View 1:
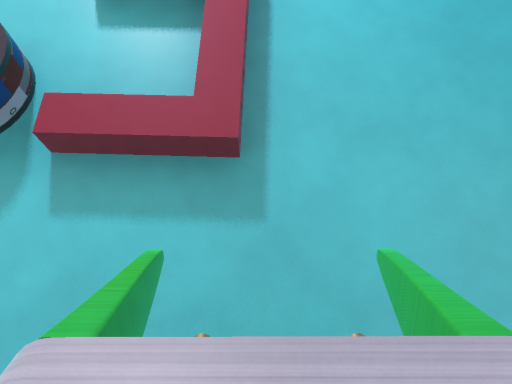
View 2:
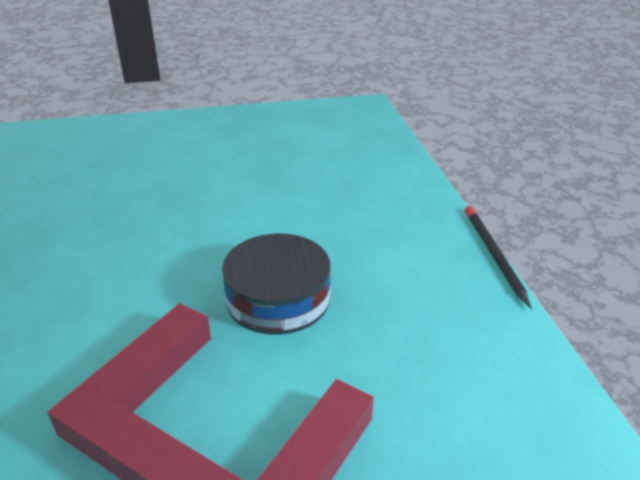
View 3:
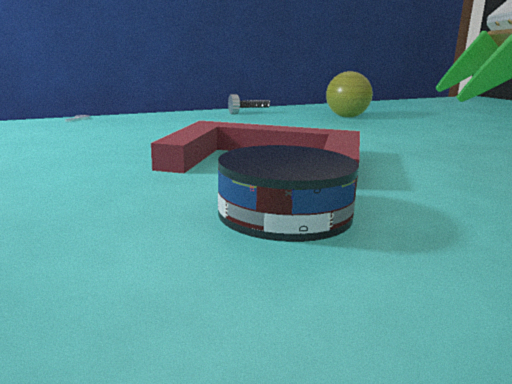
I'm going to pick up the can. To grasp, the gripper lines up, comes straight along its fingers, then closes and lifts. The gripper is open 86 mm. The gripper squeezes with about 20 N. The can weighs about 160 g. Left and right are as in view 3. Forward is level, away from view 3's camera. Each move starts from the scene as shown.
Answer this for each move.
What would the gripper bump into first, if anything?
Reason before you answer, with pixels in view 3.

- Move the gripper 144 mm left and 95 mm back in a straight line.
Path of the gripper's tip: (446, 94) to (308, 102)
Height above the table: 61 mm to 61 mm
Nothing is in the way.
Answer: Nothing

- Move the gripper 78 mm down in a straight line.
Path of the gripper's tip: (446, 94) to (434, 172)
Height above the table: 61 mm to -17 mm
After 60 mm, a finger hits the table at (449, 167).
Answer: The table

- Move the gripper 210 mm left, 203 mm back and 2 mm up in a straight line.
Path of the gripper's tip: (446, 94) to (203, 121)
Height above the table: 61 mm to 63 mm
Nothing is in the way.
Answer: Nothing
